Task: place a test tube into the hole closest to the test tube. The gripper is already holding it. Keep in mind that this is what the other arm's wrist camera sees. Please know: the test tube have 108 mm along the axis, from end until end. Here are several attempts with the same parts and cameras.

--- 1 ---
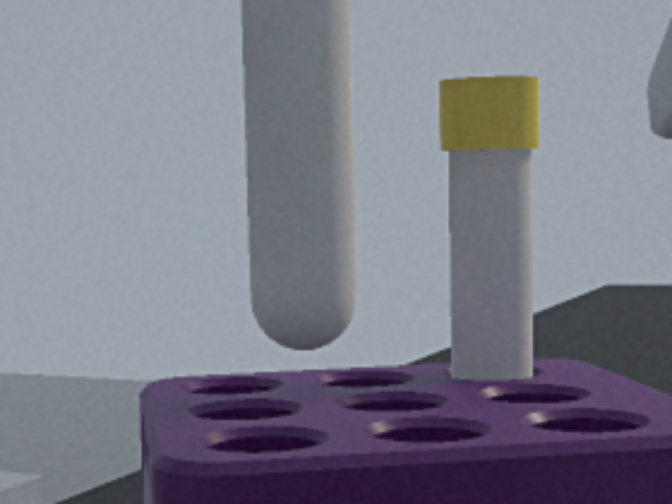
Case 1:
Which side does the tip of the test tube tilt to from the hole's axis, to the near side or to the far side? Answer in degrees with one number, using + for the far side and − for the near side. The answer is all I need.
0.0
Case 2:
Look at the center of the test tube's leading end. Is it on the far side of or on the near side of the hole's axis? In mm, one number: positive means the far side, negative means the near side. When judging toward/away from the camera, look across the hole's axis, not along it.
-1
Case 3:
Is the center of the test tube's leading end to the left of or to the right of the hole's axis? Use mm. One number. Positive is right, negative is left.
7
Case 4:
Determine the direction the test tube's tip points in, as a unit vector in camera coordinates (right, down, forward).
[0.03, 0.99, 0.11]
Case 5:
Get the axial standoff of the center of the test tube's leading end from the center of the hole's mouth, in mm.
15 mm

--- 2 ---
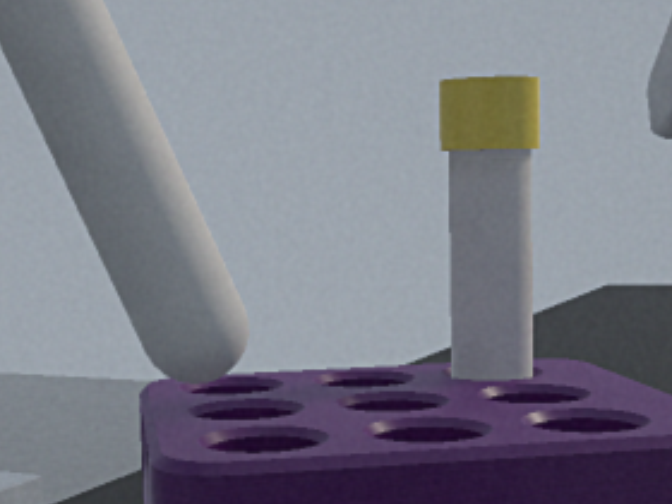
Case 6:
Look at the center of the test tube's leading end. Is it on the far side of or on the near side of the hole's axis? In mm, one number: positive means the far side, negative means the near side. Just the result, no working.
-5
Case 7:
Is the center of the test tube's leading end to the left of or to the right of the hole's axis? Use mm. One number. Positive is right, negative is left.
-7
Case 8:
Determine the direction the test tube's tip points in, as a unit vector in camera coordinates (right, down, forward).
[0.41, 0.90, 0.12]
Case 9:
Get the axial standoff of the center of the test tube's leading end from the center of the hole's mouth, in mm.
11 mm

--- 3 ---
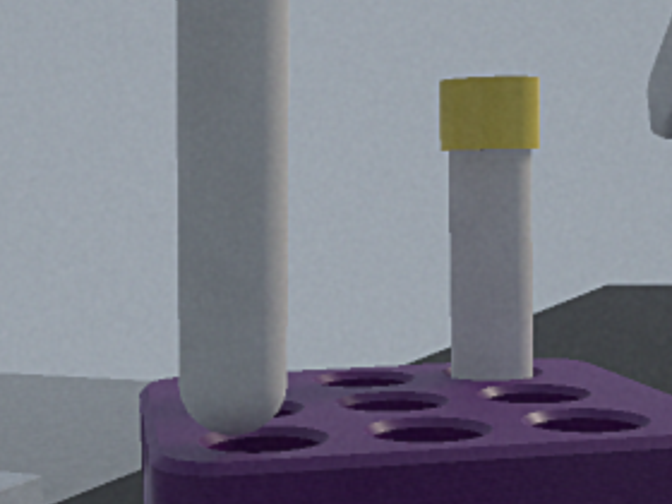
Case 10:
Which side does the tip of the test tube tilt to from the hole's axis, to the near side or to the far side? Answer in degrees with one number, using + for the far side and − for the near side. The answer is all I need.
2.4
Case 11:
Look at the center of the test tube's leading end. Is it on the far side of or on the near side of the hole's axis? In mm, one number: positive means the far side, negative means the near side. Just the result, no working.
-5
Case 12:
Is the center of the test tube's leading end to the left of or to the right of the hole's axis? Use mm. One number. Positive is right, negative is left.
-5
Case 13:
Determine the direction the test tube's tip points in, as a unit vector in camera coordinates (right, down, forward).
[-0.01, 0.99, 0.15]
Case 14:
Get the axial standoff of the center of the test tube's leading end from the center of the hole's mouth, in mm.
2 mm

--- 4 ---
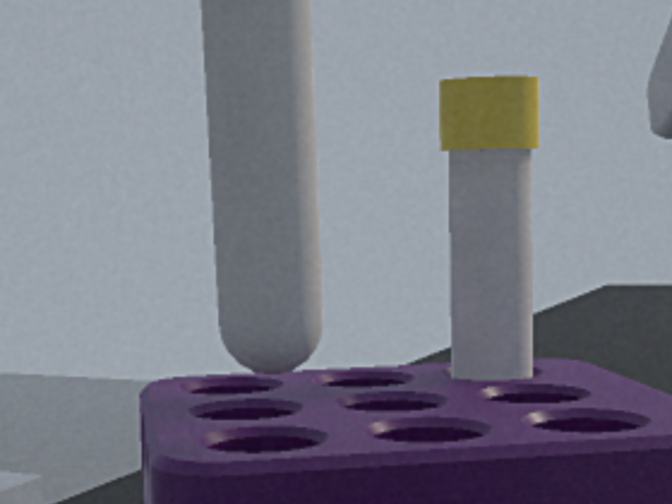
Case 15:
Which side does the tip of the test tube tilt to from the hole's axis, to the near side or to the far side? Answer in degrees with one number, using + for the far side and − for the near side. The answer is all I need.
5.0
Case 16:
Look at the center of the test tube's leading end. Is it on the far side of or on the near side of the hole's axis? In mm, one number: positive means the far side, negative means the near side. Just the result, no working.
2
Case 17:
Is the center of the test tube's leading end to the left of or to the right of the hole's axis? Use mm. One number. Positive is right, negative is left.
2
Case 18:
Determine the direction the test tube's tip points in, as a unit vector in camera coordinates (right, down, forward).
[0.04, 0.98, 0.20]
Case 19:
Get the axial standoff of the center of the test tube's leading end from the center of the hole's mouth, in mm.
10 mm

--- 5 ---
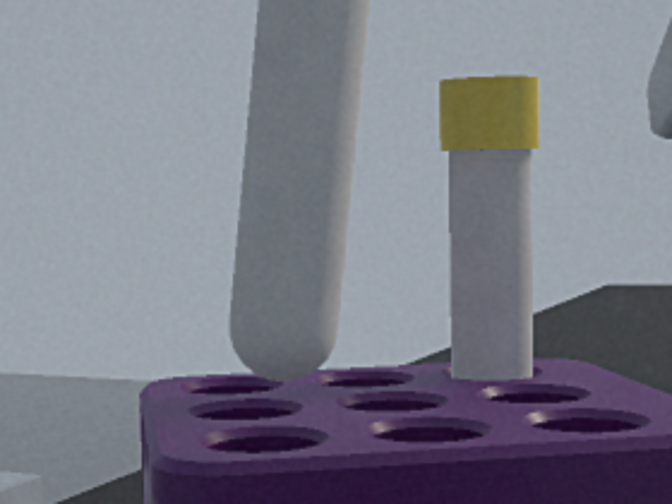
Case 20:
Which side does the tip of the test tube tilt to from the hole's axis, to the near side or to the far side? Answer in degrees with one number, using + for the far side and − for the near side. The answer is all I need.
-2.8
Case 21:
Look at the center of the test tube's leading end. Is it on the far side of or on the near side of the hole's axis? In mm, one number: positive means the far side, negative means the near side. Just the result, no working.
-8
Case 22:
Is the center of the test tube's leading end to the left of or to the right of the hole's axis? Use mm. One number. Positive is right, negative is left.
3
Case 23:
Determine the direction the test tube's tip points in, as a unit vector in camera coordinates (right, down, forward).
[-0.10, 0.99, 0.06]
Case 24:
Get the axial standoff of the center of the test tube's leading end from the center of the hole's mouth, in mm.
11 mm

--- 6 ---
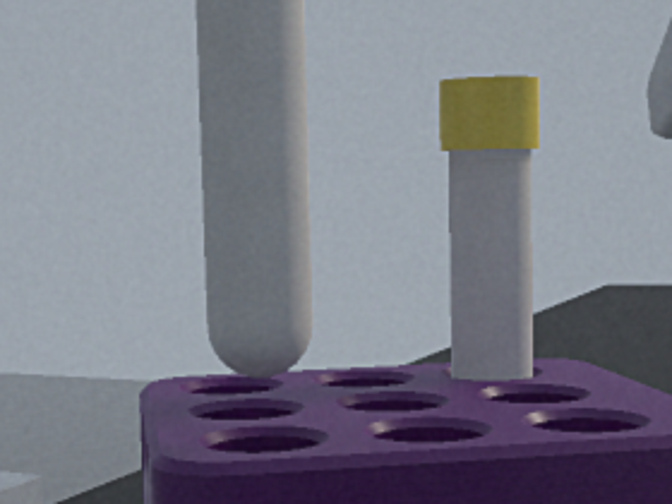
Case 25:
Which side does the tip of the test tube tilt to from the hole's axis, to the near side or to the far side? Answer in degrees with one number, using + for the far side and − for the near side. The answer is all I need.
0.0
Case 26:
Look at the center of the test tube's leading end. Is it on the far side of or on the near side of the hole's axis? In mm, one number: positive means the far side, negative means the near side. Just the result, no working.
0
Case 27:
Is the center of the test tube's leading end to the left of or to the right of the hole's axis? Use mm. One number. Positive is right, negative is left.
0
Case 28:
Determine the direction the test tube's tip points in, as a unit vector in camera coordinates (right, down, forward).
[0.03, 0.99, 0.11]
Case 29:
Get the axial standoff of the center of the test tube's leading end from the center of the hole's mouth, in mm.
10 mm

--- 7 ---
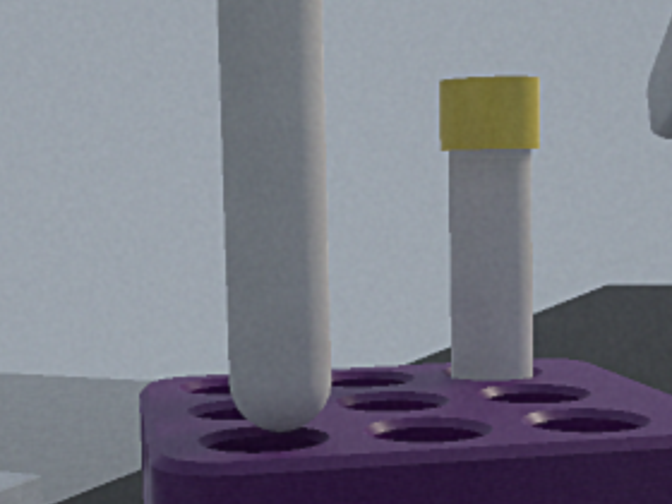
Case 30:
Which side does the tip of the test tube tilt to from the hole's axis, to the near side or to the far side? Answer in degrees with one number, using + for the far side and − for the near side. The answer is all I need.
-0.6
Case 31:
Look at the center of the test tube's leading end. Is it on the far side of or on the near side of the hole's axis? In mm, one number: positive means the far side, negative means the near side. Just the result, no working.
6
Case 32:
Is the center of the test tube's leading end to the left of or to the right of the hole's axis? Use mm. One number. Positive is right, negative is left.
3
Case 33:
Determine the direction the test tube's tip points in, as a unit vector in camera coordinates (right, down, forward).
[0.02, 0.99, 0.10]
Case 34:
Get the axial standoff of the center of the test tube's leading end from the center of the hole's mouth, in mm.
0 mm

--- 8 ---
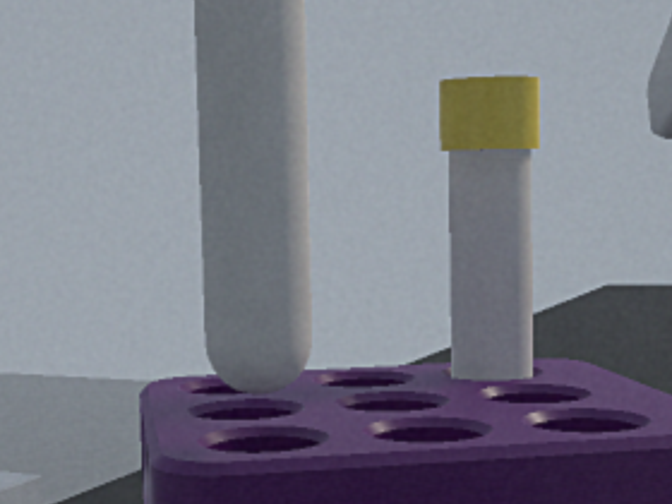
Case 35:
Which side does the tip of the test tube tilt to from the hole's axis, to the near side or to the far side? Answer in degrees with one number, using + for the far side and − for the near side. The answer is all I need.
1.0
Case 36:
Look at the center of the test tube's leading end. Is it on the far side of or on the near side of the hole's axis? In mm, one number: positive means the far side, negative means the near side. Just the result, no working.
-3
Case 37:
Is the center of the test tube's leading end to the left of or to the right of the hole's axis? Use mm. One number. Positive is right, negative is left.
0
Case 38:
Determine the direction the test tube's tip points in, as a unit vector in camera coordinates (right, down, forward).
[0.02, 0.99, 0.13]
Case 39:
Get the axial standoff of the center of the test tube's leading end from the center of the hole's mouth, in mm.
8 mm
